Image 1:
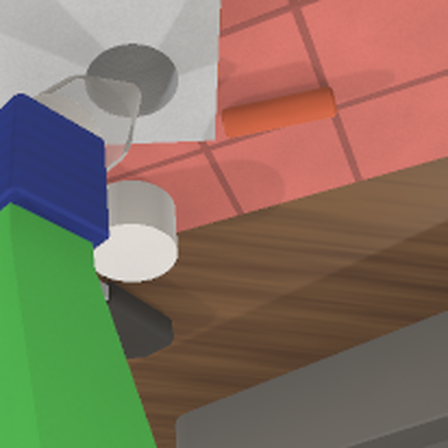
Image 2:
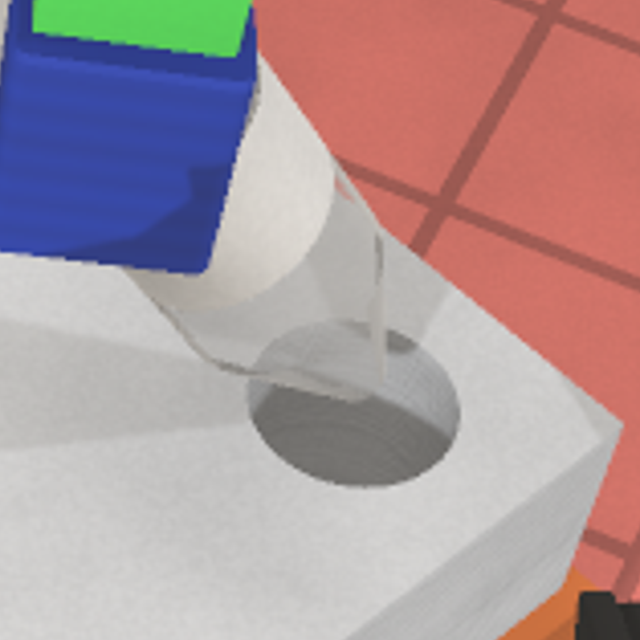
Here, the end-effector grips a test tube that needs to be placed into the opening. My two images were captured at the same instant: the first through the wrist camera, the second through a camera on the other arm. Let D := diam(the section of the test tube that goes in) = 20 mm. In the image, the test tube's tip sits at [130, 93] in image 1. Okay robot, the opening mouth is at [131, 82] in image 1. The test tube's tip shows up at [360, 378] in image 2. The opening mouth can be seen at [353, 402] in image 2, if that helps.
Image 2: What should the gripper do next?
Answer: Tilt the test tube's rear end 30° right and 15° to the far side, pivoting on its leading end. Then slide it straight in.
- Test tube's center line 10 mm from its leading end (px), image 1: [108, 109]
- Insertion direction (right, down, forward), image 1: [0.06, -0.72, 0.69]
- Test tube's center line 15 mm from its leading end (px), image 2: [294, 295]
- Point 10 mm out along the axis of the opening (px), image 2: [370, 333]
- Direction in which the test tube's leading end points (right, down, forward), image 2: [0.45, 0.41, 0.79]
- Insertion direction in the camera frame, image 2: [-0.10, 0.56, 0.82]
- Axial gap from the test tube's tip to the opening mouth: 4 mm
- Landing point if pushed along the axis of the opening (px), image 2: [353, 403]
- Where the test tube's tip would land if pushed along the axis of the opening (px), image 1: [130, 82]
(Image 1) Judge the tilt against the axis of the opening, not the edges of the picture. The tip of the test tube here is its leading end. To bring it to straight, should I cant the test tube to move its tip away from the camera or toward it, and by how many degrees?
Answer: Tip toward the camera, 19°
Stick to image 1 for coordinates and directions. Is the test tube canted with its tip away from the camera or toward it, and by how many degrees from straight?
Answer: Tip away from the camera, 19°
